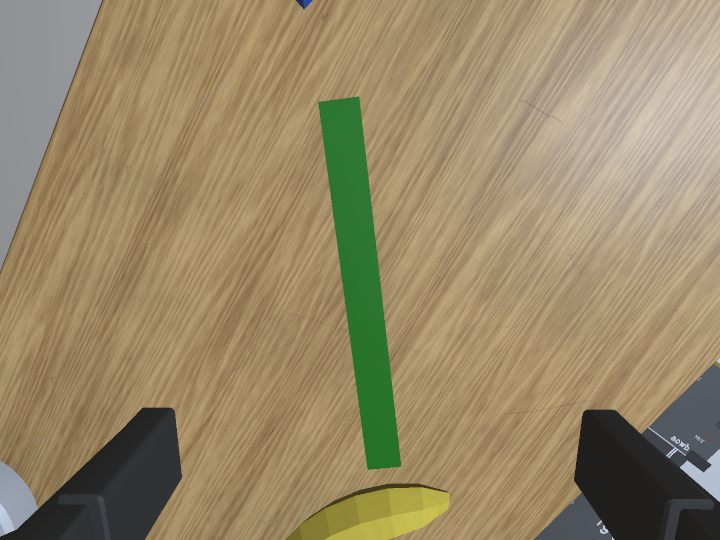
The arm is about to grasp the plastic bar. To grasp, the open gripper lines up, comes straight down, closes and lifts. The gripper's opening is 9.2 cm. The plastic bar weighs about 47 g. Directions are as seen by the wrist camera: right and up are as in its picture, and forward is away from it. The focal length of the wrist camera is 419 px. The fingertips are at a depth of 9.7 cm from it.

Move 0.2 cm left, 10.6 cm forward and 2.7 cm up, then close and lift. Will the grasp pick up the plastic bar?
No.

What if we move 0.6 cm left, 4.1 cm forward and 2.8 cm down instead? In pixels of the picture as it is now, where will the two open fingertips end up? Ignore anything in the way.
(215, 478) and (494, 480)

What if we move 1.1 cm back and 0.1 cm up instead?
(155, 464) and (606, 467)

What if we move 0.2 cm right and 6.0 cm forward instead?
(253, 377) and (498, 378)

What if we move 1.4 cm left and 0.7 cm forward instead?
(136, 432) and (507, 434)

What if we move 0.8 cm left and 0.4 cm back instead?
(137, 451) and (553, 454)

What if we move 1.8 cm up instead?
(178, 367) and (576, 369)
